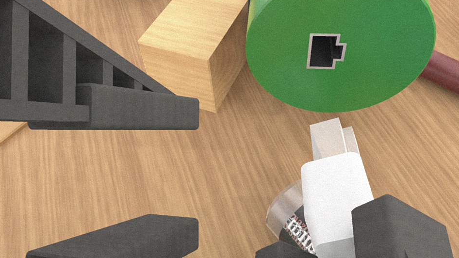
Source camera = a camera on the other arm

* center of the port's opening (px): (322, 51)
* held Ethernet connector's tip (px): (330, 139)
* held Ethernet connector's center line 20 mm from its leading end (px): (341, 204)
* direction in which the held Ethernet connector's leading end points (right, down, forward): [0.05, -0.59, 0.81]
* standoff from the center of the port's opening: 35.5 mm
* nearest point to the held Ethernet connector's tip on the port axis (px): (329, 150)
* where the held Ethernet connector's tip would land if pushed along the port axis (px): (323, 40)
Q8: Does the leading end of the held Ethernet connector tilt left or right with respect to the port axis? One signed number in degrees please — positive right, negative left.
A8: -4
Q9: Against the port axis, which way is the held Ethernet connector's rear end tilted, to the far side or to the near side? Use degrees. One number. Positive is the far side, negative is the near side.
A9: -14
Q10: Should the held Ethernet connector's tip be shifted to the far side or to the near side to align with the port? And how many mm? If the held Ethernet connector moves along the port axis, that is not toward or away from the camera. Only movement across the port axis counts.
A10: 4.3 mm to the far side
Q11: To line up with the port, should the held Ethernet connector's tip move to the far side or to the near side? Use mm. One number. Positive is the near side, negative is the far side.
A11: -4.3
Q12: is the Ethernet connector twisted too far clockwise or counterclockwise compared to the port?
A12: counterclockwise
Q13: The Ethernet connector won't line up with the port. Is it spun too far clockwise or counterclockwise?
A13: It's spun 20° too far counterclockwise.
